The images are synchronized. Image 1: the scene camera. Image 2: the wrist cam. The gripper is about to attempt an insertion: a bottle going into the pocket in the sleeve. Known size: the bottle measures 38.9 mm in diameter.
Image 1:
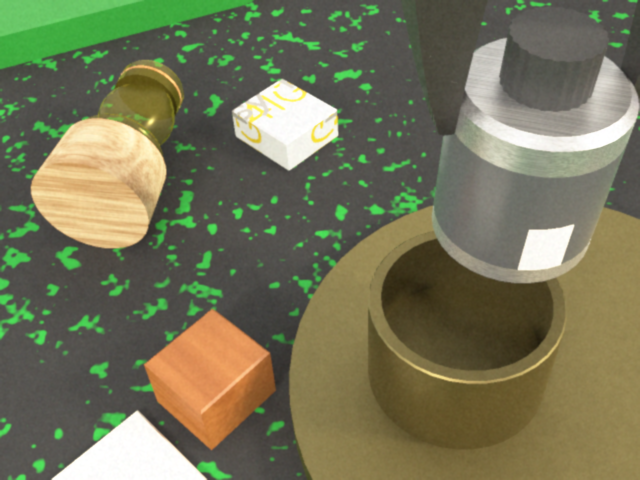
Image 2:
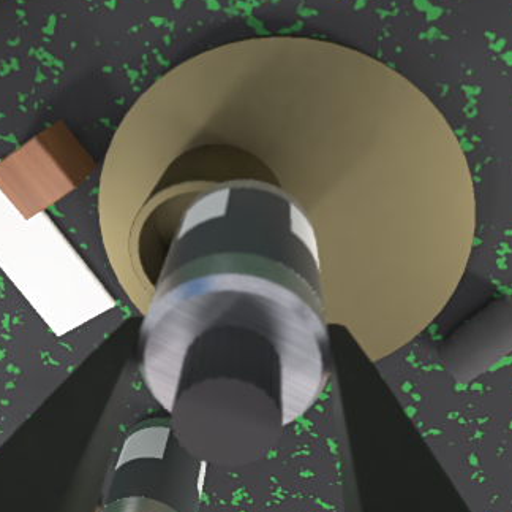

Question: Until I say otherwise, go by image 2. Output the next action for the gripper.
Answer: Tilt the bottle's rear end 2.3° left, pivoting on its leading end. Shift the bottle 11 mm left and 15 mm farther from the camera. Then slide it straight in.
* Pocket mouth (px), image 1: [466, 298]
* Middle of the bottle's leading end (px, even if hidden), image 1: [508, 227]
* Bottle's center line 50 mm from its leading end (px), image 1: [551, 61]
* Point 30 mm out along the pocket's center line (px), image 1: [479, 214]
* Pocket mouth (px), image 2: [204, 253]
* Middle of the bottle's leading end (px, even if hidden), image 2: [246, 239]
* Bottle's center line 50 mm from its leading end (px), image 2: [229, 390]
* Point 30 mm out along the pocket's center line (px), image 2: [182, 321]
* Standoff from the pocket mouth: 10 mm
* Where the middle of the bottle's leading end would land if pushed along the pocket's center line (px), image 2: [249, 221]
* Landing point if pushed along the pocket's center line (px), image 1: [503, 253]
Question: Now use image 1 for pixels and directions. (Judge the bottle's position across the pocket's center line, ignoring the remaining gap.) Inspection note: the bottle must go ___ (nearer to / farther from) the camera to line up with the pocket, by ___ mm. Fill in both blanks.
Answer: Nearer to, 17 mm
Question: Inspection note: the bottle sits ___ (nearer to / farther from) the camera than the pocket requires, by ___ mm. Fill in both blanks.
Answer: Farther from, 17 mm
